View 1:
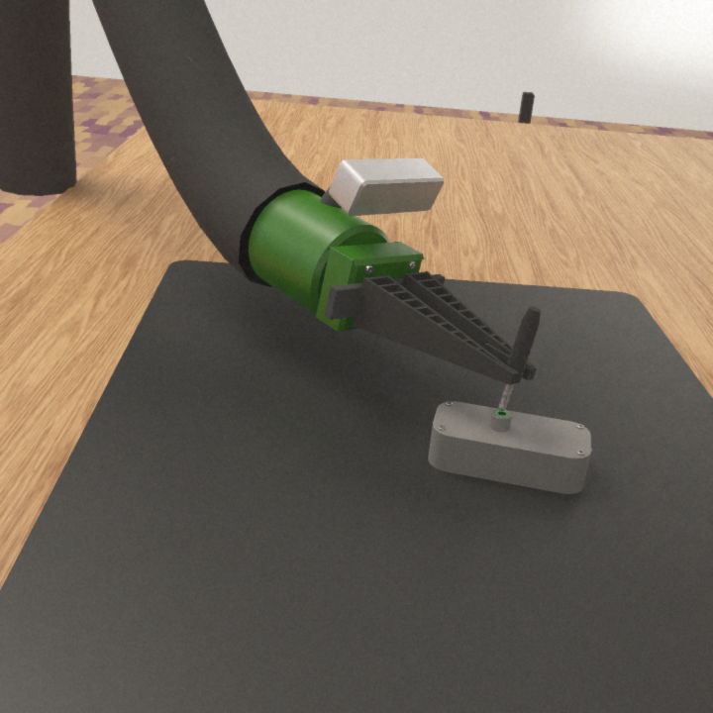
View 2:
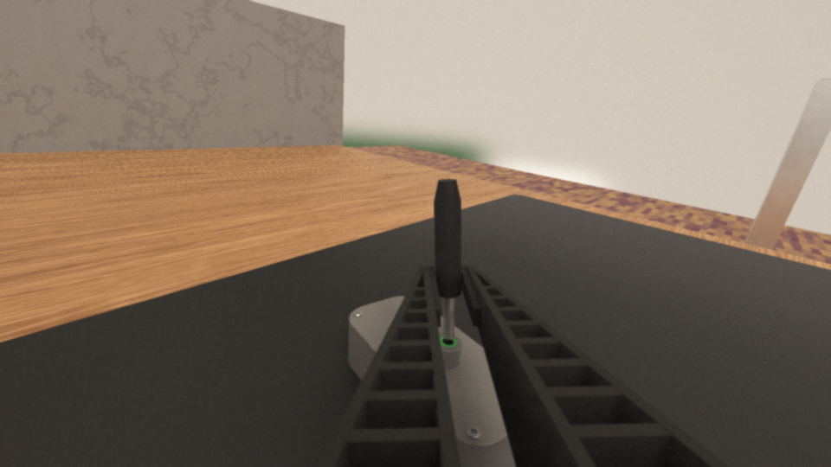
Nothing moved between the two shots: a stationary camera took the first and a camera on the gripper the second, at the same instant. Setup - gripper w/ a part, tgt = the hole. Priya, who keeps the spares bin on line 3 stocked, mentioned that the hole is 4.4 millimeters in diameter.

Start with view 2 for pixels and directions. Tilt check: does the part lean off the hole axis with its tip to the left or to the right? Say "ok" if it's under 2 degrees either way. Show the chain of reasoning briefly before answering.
Tip at (448, 337)
50 mm back along its center line: (447, 202)
If it were straight, that would be at (468, 205)
The difference has a component of 21.7 px to the left
At about 3.17 px/mm, that's 21.7 / 3.17 = 6.8 mm
Its top leans asin(6.8 / 50) = 8° that way, so its tip points to the right
Answer: right
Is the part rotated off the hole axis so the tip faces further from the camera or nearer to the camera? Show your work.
If it were straight, the part would be seen about 54° from end-on
It's seen about 57° from end-on
Its top leans 57 - 54 = 3° further from the camera, so its tip points nearer to the camera
Answer: nearer
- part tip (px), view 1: (501, 409)
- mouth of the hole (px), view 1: (501, 413)
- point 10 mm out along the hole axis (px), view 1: (504, 396)
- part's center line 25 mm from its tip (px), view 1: (515, 366)
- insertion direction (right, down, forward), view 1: [-0.08, 0.90, 0.44]
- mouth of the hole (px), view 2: (448, 341)
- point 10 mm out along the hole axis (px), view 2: (451, 318)
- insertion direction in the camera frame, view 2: [-0.09, 0.93, 0.35]
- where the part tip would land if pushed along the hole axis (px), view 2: (448, 342)
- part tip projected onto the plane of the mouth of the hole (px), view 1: (501, 413)
